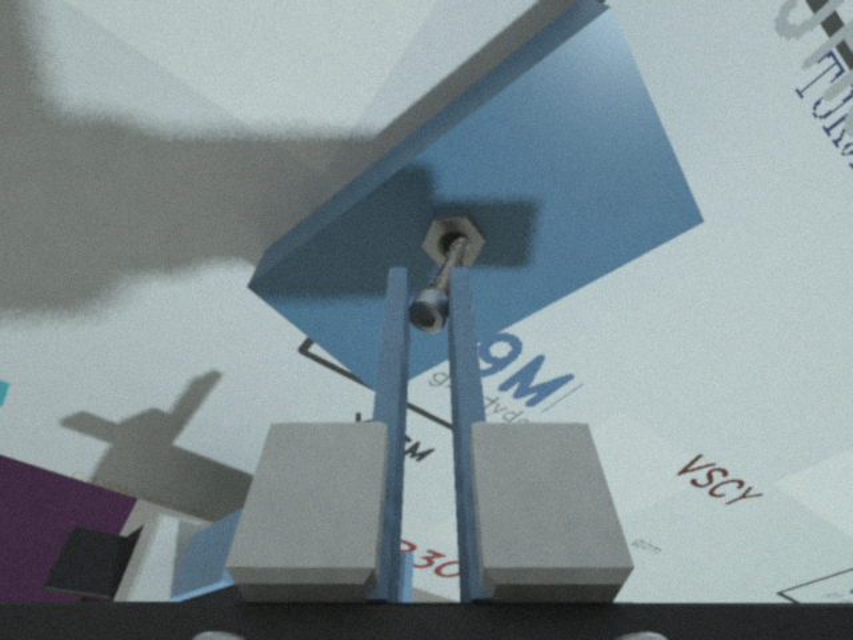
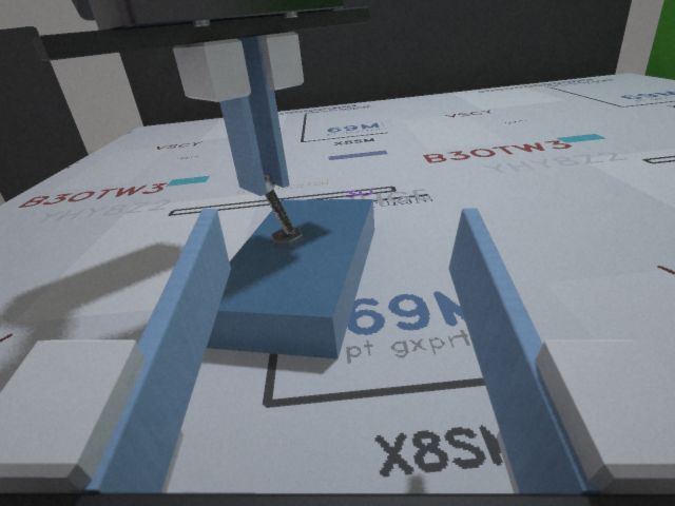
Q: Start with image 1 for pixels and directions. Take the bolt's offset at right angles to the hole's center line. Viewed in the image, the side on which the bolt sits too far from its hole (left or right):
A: Right
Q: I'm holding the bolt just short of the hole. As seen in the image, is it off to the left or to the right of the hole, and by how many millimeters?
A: To the right, 2 mm
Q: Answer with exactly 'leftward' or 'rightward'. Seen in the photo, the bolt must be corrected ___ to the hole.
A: leftward
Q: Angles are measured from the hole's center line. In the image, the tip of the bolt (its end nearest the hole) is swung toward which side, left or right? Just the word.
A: right
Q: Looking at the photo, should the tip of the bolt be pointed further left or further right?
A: It should be pointed further left.
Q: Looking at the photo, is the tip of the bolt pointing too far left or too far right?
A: It's pointing too far right.
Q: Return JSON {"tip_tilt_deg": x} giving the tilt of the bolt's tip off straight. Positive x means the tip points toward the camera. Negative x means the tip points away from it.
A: {"tip_tilt_deg": -3}
